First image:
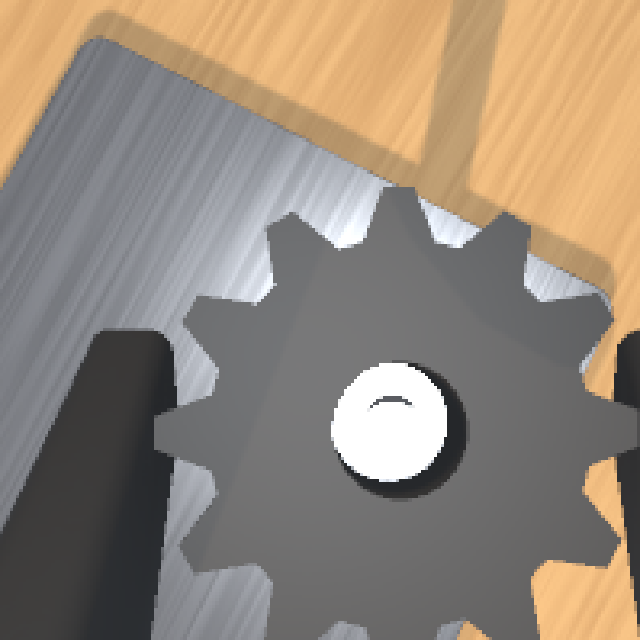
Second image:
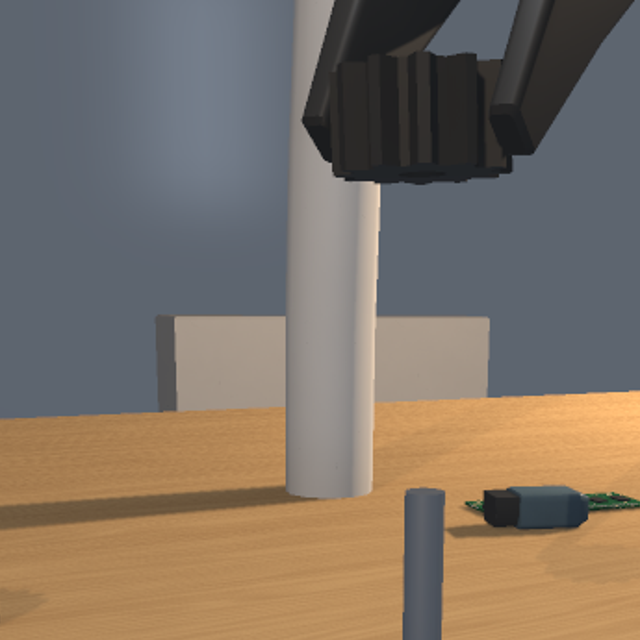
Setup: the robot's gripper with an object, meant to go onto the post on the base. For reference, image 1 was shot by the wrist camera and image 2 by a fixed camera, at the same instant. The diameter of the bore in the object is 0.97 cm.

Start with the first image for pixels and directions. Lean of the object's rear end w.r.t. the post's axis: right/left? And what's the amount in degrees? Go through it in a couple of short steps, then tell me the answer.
Leading end at (388, 421)
10 mm back along its center line: (394, 425)
If it were straight, that would be at (388, 425)
The difference has a component of 6.2 px right
At about 12.88 px/mm, that's 6.2 / 12.88 = 0.5 mm
Its rear end leans asin(0.5 / 10) = 3° that way, so its leading end points left
=> 3° right
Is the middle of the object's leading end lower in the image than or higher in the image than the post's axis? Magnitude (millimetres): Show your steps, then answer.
Leading end at (388, 421), post at (391, 437)
Gap along the axis ≈ 64.2 mm
Pushed straight on, it lands at (389, 403)
Its miss has a component of 33.5 px up in the image
Scale that way ≈ 8.22 px/mm
Offset = 33.5 / 8.22 = 4.1 mm
=> 4.1 mm higher
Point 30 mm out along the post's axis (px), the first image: (391, 449)
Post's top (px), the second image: (425, 491)
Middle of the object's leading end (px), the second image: (422, 174)
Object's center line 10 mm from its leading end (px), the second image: (421, 120)
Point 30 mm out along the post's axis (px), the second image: (427, 349)
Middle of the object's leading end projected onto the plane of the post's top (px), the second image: (416, 494)
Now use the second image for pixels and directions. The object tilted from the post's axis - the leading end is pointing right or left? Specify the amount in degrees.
2° right
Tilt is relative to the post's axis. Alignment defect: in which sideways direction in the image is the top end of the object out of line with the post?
Left
